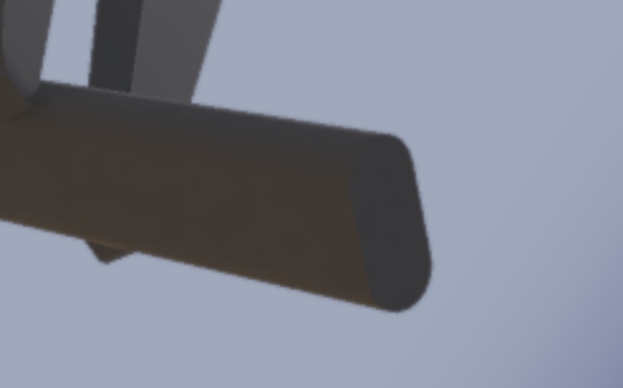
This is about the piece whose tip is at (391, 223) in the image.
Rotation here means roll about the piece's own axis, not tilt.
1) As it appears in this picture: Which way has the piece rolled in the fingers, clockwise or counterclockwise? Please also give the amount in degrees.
Clockwise, 24°
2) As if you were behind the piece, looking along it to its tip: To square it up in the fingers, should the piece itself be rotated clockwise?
Yes
